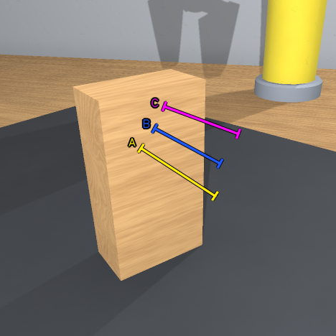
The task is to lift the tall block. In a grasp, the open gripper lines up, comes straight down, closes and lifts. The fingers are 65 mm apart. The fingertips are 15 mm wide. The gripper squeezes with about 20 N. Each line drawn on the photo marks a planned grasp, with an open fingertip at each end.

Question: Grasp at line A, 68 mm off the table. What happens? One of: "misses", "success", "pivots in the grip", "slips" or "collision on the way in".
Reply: collision on the way in
